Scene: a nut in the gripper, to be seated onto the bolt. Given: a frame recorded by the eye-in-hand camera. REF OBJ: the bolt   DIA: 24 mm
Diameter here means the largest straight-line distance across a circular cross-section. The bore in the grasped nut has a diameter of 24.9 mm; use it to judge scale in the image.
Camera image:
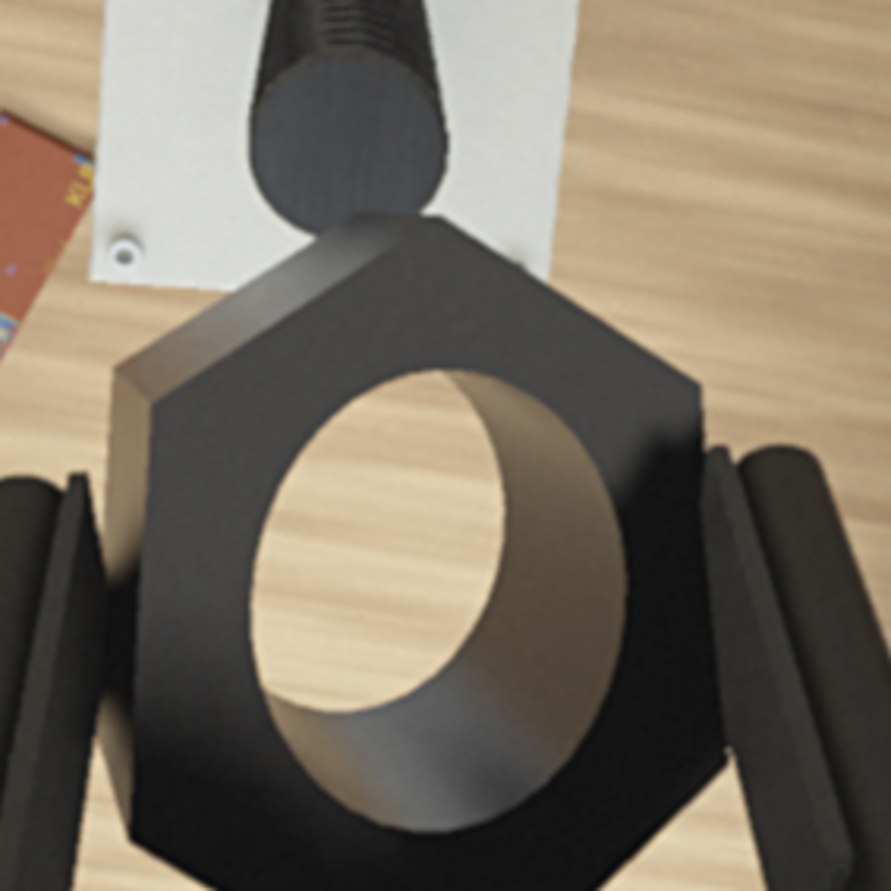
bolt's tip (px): [347, 151]
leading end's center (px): [353, 518]
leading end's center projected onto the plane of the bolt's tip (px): [351, 207]
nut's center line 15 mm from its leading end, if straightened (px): [354, 684]
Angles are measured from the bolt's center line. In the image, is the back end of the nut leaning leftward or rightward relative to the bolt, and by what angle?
Rightward, 16.4°
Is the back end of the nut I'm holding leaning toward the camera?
Yes.
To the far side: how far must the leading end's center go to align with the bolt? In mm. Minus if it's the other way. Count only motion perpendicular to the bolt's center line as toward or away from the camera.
-6.9
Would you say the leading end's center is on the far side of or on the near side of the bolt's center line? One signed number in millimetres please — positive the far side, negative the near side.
6.9
